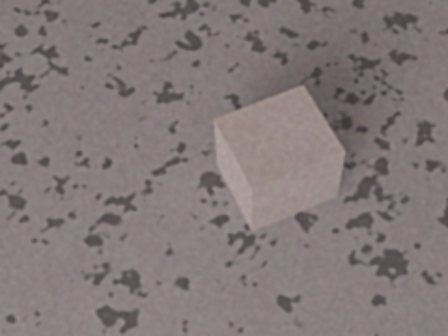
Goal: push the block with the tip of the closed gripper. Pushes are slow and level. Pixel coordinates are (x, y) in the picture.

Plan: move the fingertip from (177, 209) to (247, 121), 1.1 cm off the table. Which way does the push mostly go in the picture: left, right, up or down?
up

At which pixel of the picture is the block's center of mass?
(277, 158)

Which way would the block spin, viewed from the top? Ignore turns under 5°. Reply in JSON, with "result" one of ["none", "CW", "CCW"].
{"result": "CW"}
